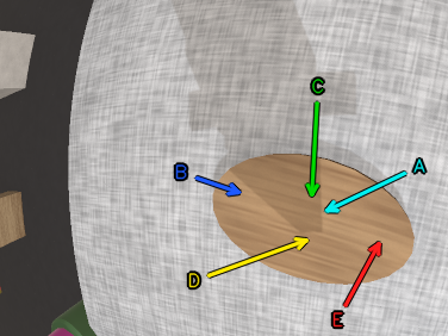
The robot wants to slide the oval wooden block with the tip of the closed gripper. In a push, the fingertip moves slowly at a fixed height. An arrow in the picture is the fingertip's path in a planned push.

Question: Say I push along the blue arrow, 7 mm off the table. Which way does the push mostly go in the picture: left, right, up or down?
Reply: right

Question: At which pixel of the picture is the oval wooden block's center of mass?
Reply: (311, 218)

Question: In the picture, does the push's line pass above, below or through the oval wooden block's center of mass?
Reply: Through it

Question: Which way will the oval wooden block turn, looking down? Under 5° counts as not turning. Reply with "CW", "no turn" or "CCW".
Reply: no turn
